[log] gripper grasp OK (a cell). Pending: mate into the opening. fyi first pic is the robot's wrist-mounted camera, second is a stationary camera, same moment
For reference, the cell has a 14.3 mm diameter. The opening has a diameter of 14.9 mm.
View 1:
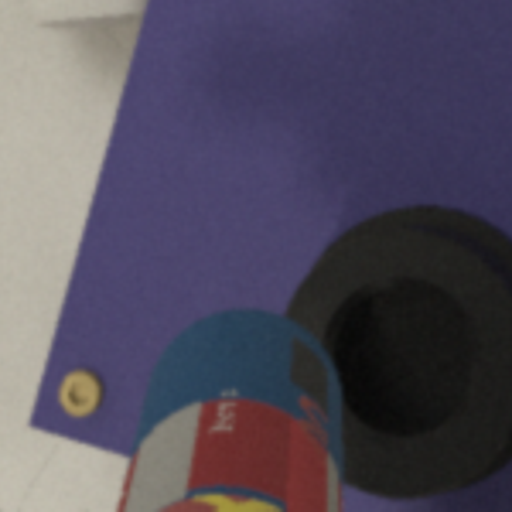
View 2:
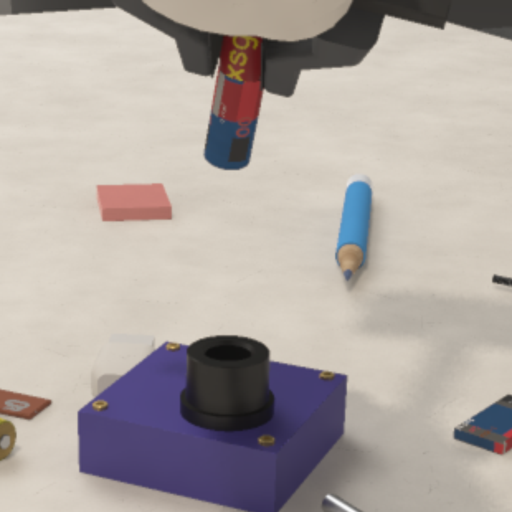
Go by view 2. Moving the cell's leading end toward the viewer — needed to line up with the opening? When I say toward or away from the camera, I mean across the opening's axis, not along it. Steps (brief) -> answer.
Tip at (226, 158), opening at (228, 350)
Gap along the axis ≈ 61.9 mm
Pushed straight in, it lands at (222, 346)
Its miss has a component of 4.2 px away from the viewer
Scale that way ≈ 1.2 px/mm
Offset = 4.2 / 1.2 = 3.5 mm
Final answer: yes
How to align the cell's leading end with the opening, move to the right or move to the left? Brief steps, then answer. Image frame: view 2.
Tip at (226, 158), opening at (228, 350)
Gap along the axis ≈ 61.9 mm
Pushed straight in, it lands at (222, 346)
Its miss has a component of 5.6 px to the left
Scale that way ≈ 3.11 px/mm
Offset = 5.6 / 3.11 = 1.8 mm
Final answer: right
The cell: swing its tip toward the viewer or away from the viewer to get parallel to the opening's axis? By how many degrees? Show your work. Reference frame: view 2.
If it were straight, the cell would be seen about 75° from end-on
It's seen about 58° from end-on
Its rear end leans 75 - 58 = 17° toward the viewer, so its tip points away from the viewer
Final answer: 17° toward
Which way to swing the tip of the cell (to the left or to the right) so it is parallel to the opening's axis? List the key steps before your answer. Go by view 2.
Tip at (226, 158)
30 mm back along its center line: (242, 70)
If it were straight, that would be at (228, 58)
The difference has a component of 14.3 px to the right
At about 3.42 px/mm, that's 14.3 / 3.42 = 4.2 mm
Its rear end leans asin(4.2 / 30) = 8° that way, so its tip points to the left
Final answer: right
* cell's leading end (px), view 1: (243, 403)
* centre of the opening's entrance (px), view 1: (400, 362)
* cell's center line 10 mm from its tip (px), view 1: (236, 462)
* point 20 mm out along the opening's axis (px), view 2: (229, 291)
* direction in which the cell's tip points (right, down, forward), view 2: [-0.13, 0.74, 0.66]
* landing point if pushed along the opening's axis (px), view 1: (379, 330)
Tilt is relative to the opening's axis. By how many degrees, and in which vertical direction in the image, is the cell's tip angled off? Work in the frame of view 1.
15° up
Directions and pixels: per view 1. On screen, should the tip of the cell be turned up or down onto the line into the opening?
down
